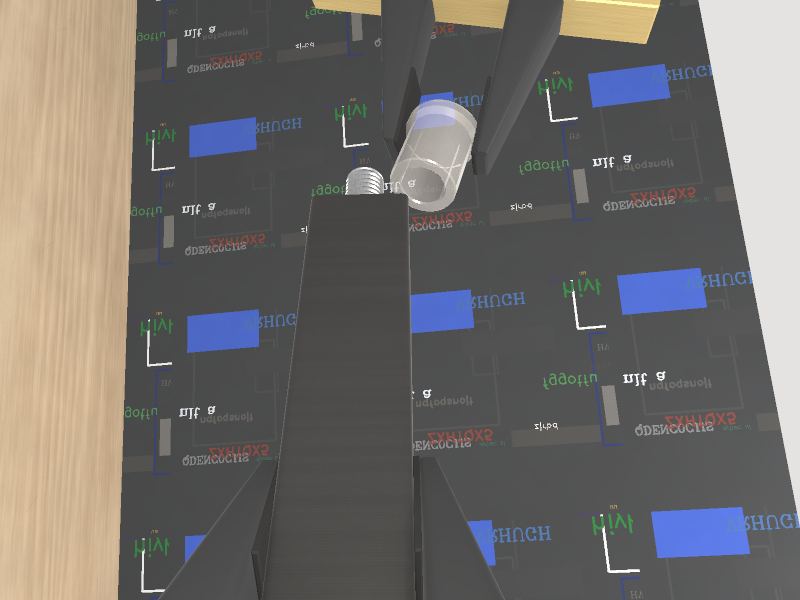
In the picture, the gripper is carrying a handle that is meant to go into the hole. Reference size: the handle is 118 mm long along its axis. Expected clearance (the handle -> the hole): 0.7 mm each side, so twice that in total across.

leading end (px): (365, 181)
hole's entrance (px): (422, 186)
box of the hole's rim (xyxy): [401, 168, 443, 203]
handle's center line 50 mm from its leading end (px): (357, 335)
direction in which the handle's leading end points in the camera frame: [0.00, -0.76, 0.65]
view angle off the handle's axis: 39.6°
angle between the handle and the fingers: 26.4°
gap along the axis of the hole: 1.4 mm
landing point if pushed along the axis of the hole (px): (366, 177)

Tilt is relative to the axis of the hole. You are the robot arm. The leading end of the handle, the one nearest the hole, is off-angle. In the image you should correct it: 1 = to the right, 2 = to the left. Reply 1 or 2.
1

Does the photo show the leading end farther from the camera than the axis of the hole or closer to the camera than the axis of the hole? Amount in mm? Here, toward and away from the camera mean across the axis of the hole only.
farther, 5.1 mm

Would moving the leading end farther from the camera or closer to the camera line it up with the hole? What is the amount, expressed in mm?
closer, 5.1 mm

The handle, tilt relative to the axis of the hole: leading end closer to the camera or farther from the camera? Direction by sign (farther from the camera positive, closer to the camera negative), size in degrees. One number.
6.0

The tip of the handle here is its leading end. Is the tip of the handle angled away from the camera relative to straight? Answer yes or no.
yes

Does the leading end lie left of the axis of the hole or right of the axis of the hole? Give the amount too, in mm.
left, 14.0 mm

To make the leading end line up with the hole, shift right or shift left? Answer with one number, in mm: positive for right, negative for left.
14.0
